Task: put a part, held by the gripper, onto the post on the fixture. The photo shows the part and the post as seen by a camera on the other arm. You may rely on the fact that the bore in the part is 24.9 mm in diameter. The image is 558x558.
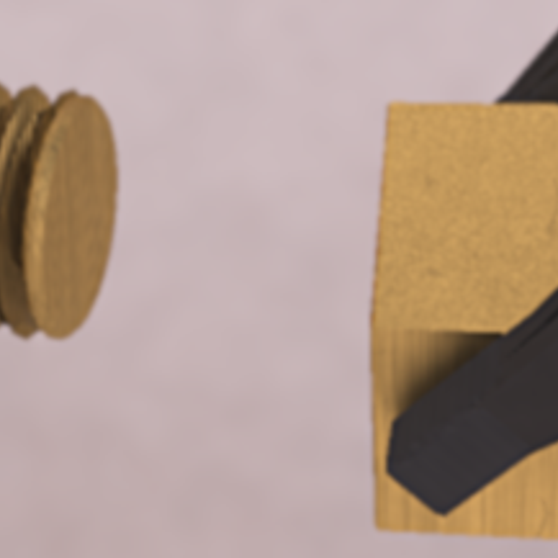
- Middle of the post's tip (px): (82, 219)
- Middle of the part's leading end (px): (391, 310)
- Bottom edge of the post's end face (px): (68, 334)
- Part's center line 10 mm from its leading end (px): (497, 314)
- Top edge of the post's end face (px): (96, 103)
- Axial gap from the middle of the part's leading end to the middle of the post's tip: 29 mm
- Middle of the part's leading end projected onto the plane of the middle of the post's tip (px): (102, 272)
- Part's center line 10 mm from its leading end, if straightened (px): (495, 324)
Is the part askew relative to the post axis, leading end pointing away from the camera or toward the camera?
Toward
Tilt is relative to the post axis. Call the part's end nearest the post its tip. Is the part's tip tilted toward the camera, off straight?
Yes.
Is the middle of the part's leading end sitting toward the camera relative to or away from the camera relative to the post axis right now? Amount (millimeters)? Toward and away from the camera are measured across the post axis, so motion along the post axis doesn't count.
9 mm away
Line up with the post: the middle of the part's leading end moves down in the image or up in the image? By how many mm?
5 mm up
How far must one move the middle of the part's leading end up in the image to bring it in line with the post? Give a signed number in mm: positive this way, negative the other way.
5
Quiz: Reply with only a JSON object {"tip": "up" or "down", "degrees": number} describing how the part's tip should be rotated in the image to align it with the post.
{"tip": "up", "degrees": 6}
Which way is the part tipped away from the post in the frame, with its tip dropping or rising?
dropping
